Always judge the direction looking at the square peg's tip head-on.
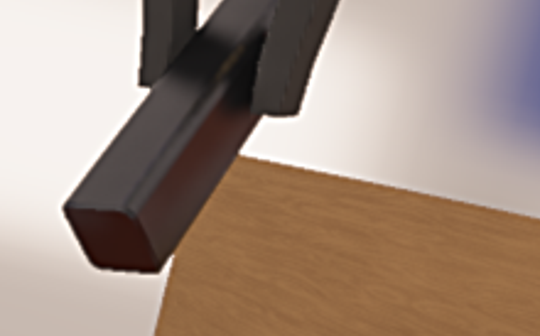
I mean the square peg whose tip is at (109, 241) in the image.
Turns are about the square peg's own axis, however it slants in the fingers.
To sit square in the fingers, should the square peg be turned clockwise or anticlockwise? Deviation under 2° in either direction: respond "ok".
clockwise
